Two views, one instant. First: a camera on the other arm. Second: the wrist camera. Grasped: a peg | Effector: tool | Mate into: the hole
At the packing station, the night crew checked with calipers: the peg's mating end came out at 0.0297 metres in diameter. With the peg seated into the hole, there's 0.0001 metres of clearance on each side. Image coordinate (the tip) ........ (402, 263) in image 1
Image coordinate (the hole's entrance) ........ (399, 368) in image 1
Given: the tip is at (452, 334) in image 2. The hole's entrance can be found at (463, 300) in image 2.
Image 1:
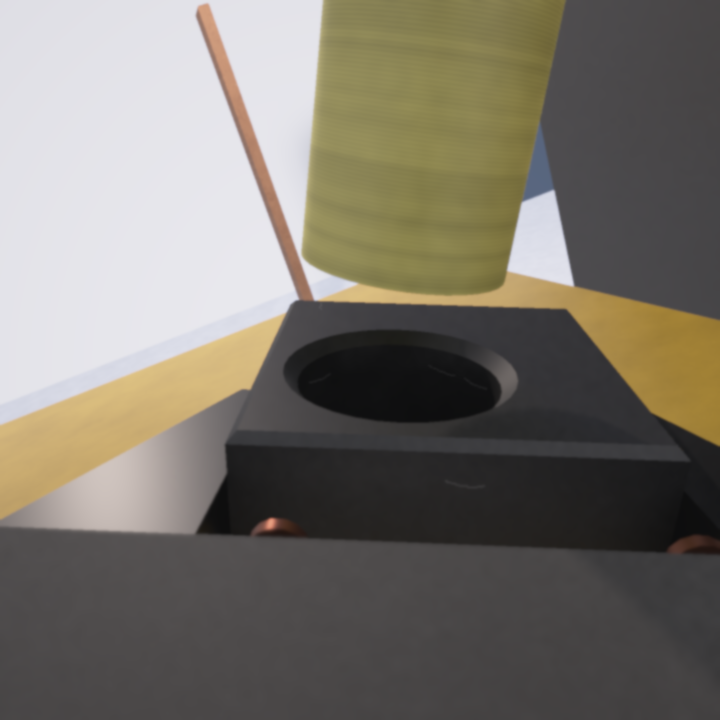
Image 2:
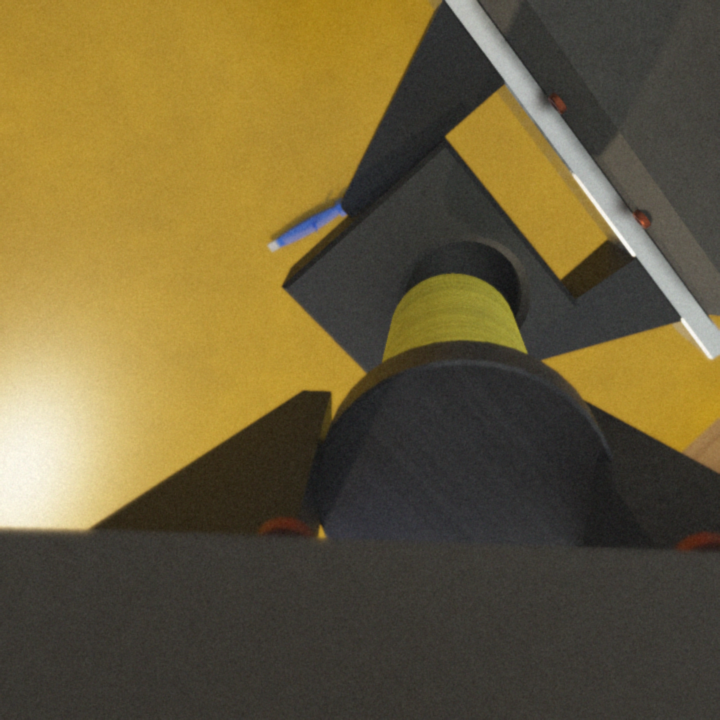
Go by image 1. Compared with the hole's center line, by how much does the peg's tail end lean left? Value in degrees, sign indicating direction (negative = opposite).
-6
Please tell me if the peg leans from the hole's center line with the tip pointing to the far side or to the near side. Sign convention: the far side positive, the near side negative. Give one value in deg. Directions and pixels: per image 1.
0
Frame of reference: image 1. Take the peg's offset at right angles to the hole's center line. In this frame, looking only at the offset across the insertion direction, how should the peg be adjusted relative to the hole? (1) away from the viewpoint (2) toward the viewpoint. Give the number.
2
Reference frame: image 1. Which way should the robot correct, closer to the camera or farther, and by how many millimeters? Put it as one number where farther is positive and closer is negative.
-5.3 mm
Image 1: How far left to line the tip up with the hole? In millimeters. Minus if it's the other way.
-0.2
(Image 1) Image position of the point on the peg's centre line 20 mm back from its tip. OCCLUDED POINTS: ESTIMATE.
(424, 117)
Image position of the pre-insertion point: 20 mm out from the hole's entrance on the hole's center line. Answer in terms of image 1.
(406, 231)
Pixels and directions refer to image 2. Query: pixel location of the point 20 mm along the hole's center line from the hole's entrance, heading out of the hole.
(472, 329)
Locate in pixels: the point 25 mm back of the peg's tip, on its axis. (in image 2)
(454, 372)
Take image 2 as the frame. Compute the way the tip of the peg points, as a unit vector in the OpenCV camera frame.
[0.10, -0.35, 0.93]
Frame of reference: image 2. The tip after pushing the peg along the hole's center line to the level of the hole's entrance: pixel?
(447, 313)
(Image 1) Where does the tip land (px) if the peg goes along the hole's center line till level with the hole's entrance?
(398, 355)
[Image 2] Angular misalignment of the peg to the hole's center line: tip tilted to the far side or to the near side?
far side
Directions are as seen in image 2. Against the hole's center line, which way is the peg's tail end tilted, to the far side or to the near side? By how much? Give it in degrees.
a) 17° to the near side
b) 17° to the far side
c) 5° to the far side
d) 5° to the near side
d
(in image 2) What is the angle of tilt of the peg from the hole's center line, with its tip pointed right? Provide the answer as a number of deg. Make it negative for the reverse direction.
+2
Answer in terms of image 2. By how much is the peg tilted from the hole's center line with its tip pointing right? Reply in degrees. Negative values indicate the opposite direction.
+2
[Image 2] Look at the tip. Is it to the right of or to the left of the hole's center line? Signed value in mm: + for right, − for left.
-4.7
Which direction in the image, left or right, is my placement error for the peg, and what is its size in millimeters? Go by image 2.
Left, 4.7 mm
